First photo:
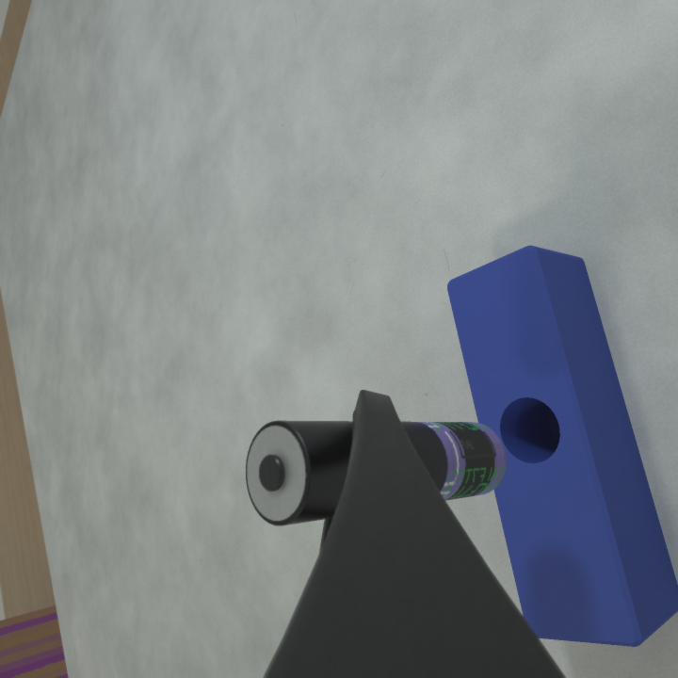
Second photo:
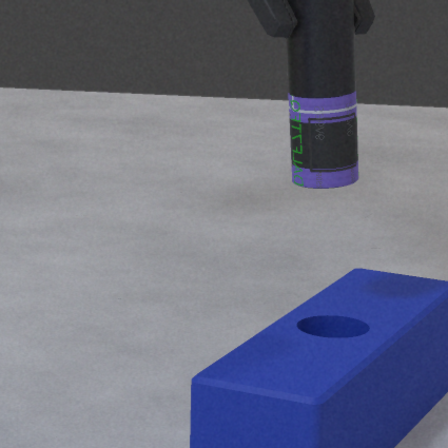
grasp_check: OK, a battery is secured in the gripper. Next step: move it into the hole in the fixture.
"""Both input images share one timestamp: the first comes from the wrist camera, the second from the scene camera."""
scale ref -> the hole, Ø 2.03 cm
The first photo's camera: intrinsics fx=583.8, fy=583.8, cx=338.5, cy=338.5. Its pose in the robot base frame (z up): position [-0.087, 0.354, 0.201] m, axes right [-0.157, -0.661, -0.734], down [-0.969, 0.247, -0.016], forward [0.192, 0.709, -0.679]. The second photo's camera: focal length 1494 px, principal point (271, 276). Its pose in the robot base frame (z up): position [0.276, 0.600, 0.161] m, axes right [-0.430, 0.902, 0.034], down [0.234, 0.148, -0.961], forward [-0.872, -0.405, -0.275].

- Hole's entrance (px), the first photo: (528, 430)
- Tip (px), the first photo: (474, 458)
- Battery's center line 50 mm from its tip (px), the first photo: (334, 468)
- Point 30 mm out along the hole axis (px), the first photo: (473, 440)
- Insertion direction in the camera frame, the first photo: [0.73, 0.02, 0.68]
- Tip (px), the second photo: (325, 180)
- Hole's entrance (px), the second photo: (333, 326)
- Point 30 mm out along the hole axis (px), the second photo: (338, 221)
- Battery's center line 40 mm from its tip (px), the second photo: (320, 34)
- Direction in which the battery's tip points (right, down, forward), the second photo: [0.05, 0.95, 0.32]
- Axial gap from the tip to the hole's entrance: 40 mm
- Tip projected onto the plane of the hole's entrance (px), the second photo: (319, 318)
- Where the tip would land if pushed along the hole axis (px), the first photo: (550, 442)
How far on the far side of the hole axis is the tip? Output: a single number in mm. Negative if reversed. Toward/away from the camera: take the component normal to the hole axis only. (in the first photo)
-6
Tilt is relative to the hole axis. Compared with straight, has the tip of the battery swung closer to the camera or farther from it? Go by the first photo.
farther
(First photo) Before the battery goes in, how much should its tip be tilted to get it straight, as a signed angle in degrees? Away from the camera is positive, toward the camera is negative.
-3°
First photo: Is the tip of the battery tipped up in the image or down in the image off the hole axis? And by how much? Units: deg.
Down, 4°
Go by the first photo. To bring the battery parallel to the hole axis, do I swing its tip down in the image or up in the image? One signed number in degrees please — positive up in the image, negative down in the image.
4
